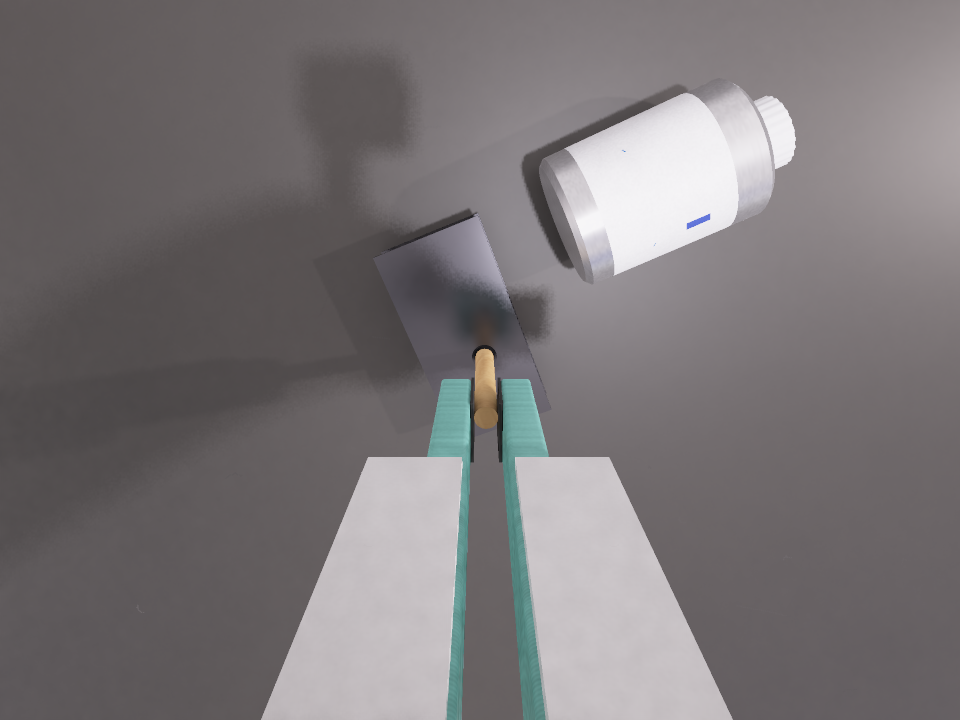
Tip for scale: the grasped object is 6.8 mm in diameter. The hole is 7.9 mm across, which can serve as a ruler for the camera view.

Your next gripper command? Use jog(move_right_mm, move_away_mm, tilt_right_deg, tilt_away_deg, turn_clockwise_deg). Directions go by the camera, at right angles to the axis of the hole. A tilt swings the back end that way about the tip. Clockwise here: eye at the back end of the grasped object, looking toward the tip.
jog(0.0, 0.3, 0, 0, 0)
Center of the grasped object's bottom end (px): (484, 357)
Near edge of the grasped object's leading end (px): (484, 348)
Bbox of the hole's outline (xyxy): [474, 346, 494, 366]
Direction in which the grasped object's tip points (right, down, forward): [0.00, -0.32, 0.95]
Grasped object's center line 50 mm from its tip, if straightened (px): (485, 411)
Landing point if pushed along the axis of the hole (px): (484, 356)
